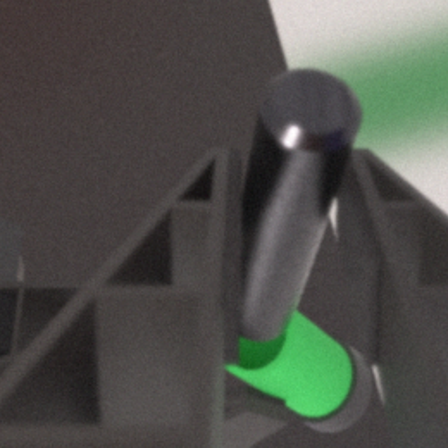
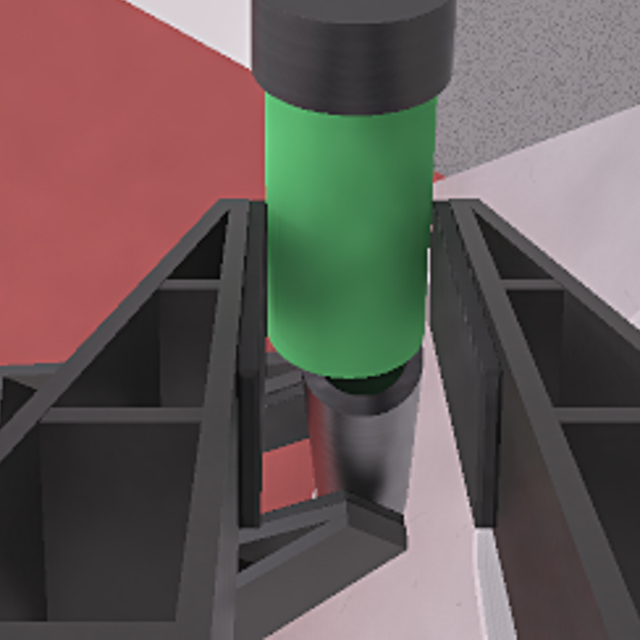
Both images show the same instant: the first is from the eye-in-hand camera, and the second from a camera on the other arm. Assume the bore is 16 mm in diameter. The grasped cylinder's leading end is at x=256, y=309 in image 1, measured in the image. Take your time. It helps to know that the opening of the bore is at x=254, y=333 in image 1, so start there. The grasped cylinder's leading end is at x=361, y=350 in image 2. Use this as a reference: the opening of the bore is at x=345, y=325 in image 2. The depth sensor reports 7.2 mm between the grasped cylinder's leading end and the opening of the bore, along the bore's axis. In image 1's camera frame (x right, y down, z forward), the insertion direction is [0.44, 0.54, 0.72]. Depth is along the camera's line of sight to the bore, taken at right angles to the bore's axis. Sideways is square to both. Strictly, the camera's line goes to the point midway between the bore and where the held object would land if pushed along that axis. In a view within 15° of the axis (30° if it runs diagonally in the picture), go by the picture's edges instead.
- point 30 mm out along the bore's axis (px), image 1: x=188, y=287
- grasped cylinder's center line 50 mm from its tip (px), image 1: x=288, y=190
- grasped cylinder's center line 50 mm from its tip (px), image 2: x=361, y=453
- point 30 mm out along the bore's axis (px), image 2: x=341, y=508
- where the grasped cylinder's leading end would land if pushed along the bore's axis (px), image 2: x=363, y=304
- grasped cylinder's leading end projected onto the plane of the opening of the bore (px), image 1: x=270, y=319
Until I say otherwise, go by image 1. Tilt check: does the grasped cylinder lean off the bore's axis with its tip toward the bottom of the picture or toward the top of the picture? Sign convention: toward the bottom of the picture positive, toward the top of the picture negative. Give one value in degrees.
+22
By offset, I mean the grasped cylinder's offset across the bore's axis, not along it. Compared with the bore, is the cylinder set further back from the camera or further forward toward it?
Further forward
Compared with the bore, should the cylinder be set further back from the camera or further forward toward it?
Further back
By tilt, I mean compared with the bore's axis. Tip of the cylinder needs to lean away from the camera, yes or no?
No
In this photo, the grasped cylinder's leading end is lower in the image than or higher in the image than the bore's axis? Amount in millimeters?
higher, 4.4 mm
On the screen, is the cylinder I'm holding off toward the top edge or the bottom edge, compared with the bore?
top
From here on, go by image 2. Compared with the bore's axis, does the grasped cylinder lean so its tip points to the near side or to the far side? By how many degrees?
near side, 32°
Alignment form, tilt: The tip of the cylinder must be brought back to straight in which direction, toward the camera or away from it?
The tip must be brought back 32° away from the camera.
